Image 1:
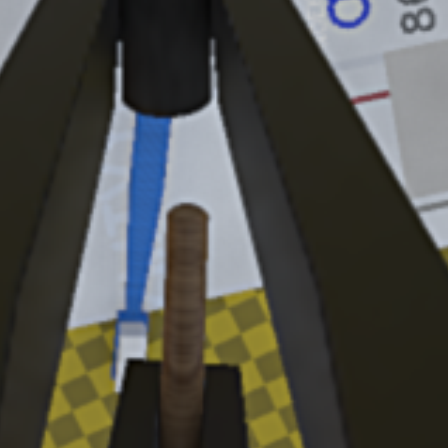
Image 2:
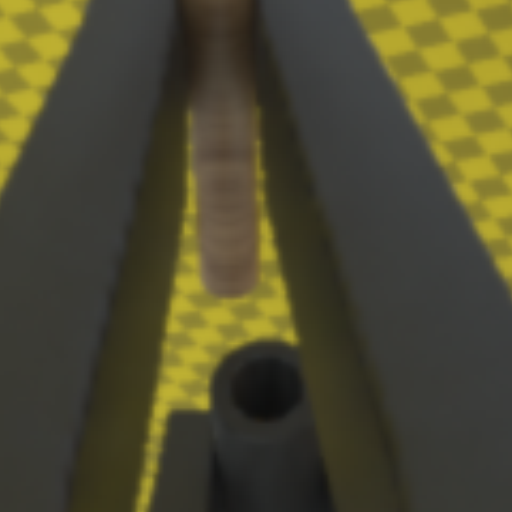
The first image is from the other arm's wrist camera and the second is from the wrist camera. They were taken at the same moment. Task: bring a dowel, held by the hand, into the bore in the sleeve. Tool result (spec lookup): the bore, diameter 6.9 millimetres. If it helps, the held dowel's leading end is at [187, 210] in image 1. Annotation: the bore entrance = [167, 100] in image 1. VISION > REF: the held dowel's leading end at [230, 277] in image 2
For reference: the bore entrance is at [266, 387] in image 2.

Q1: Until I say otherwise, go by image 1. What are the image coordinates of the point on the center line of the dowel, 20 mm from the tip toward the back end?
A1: [183, 354]
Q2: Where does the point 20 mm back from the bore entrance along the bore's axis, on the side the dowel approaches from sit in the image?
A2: [170, 248]
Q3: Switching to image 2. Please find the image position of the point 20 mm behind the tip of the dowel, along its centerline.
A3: [224, 141]
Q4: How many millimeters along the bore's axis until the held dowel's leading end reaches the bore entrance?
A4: 15.7 mm
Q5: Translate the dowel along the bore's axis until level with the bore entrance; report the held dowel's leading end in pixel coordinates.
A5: [242, 372]
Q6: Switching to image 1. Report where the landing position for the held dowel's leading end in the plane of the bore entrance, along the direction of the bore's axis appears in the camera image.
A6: [185, 94]
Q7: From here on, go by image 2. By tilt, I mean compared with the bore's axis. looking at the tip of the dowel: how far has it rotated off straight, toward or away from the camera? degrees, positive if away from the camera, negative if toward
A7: +2°
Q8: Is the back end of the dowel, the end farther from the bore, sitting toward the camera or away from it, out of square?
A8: Toward the camera
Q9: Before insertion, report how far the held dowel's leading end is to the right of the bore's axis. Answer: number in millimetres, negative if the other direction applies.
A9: -2.1
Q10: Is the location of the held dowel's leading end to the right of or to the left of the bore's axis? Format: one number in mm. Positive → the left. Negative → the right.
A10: 2.1
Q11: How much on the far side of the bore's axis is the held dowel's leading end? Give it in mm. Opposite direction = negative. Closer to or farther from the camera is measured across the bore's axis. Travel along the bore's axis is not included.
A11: 1.9
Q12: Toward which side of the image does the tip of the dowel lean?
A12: Left
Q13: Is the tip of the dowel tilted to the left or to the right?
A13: The tip is tilted to the left.
